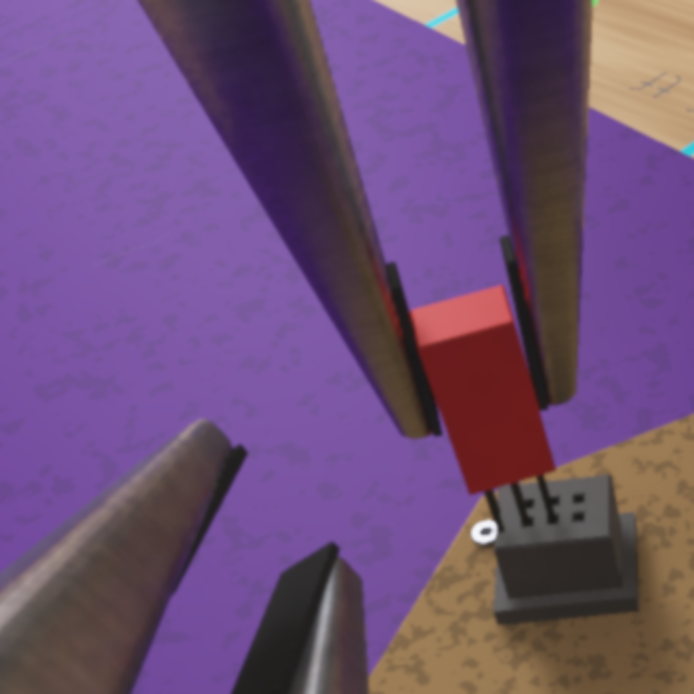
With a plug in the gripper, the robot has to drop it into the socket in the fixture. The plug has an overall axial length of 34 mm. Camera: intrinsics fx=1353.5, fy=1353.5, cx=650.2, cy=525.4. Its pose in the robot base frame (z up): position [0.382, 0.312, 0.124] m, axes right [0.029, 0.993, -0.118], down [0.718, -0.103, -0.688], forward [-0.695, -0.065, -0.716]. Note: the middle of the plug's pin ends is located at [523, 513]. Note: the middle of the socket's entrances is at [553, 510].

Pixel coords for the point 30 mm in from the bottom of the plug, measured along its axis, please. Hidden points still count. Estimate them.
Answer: [468, 338]

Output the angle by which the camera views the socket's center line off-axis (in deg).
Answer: 46 degrees

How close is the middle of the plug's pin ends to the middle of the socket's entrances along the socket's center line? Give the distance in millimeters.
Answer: 2 mm

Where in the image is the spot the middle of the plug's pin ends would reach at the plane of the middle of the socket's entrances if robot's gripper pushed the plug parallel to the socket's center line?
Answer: [526, 523]

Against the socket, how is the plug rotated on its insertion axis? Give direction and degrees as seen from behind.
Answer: Anticlockwise 12°

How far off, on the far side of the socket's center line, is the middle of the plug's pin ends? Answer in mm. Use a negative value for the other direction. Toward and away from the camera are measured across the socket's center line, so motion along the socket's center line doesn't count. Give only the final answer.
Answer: -1

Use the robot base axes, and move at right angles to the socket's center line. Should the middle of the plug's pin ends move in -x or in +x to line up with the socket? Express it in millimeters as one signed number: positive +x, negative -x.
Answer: -2

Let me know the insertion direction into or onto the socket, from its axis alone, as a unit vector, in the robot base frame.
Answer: [0.00, 0.00, -1.00]

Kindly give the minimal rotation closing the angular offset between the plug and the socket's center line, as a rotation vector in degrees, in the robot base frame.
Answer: [-2, 0, 0]

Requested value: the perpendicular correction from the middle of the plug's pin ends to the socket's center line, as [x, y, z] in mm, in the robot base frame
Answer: [-2.1, 3.6, 0.0]

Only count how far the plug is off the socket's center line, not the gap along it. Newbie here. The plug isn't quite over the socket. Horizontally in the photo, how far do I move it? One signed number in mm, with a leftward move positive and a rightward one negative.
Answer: -4 mm

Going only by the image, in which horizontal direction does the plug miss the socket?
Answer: Leftward
